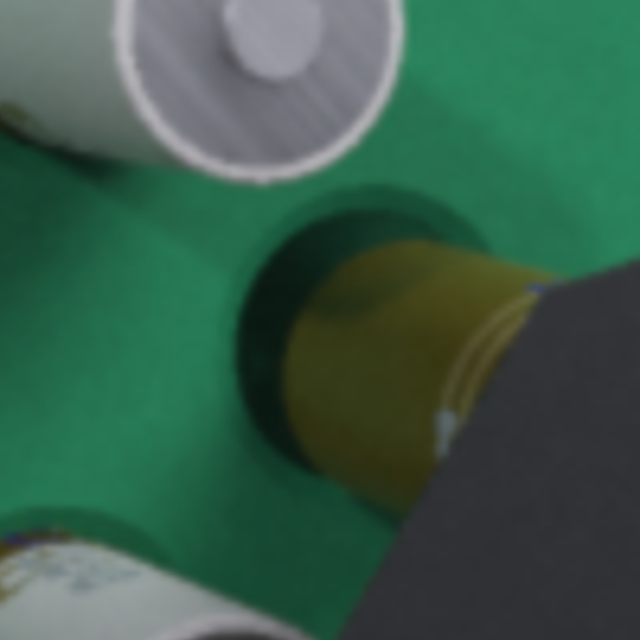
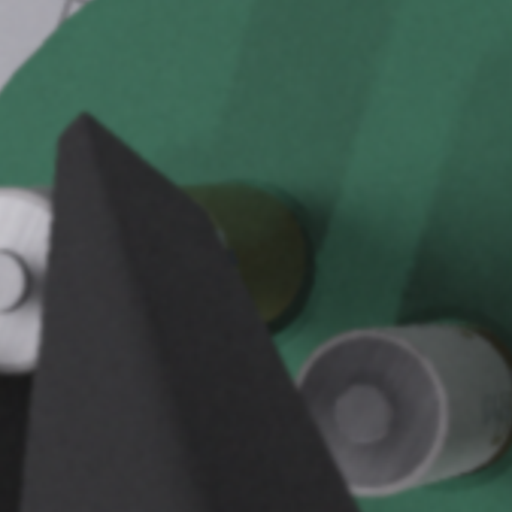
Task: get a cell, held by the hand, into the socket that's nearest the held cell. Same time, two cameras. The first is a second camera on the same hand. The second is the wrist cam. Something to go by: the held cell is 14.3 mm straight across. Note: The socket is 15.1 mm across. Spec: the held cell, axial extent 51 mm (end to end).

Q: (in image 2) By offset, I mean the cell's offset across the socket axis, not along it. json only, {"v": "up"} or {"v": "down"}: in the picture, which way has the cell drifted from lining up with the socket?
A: {"v": "up"}
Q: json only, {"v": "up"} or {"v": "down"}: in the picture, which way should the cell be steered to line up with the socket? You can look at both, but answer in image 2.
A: {"v": "down"}
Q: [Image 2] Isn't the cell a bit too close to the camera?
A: Yes
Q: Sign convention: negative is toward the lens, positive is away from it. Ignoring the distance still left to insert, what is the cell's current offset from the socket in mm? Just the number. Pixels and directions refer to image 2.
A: -0.7
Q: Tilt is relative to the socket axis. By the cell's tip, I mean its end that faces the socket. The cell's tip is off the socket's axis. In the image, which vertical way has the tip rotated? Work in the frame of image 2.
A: Up
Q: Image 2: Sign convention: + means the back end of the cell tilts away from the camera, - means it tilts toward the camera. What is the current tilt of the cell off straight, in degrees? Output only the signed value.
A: -2
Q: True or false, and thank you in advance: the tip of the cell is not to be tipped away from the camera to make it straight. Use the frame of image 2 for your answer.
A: True
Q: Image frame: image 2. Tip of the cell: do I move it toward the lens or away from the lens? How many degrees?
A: Toward the lens, 2°
